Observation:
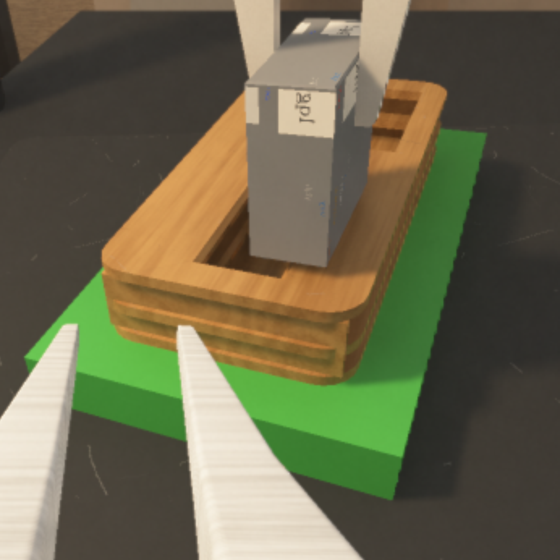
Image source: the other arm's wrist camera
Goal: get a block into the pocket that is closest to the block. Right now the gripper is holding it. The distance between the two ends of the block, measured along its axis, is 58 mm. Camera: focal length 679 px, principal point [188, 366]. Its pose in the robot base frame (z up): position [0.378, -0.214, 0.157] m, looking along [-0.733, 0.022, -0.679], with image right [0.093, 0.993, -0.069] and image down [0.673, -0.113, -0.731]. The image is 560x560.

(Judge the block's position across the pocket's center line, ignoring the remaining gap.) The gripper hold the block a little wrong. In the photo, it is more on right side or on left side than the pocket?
Right side
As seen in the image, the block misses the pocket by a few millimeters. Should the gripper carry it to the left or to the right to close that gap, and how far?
To the left, 16 mm
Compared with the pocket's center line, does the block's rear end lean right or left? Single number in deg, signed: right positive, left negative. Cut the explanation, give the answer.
-1
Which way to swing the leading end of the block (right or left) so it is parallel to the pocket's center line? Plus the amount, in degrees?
1 degree left
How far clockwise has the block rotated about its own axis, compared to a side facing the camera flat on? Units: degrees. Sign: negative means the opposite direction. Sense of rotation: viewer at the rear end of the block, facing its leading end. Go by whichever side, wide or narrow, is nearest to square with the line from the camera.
15
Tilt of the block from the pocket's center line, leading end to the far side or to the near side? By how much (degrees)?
1 degree to the near side
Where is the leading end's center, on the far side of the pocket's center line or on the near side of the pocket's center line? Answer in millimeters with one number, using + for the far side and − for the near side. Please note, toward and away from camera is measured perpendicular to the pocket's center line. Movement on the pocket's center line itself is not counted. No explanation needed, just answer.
-4
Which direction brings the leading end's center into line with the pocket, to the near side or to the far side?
Far side
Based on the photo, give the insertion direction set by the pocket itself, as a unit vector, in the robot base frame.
[0.00, 0.00, -1.00]
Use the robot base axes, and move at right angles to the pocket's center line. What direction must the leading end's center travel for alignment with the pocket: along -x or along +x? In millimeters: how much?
7 mm -x
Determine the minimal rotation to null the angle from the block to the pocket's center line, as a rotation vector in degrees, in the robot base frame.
[-1, 1, 0]
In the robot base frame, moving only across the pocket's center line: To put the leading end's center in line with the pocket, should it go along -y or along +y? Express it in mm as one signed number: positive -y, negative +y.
14
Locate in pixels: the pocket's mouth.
[268, 221]
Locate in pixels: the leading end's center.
[312, 218]
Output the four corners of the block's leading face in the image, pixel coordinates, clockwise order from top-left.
[301, 177], [364, 185], [324, 267], [252, 256]
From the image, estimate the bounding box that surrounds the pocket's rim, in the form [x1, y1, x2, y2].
[200, 177, 329, 274]
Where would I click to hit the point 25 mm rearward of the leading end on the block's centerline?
[314, 151]
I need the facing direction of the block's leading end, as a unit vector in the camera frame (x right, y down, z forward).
[0.09, 0.74, 0.67]
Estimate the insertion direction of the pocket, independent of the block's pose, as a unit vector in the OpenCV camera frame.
[0.07, 0.73, 0.68]
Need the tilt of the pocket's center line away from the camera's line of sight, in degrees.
59
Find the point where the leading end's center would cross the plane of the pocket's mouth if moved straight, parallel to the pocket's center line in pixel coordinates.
[311, 227]
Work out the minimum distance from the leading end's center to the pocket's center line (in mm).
16
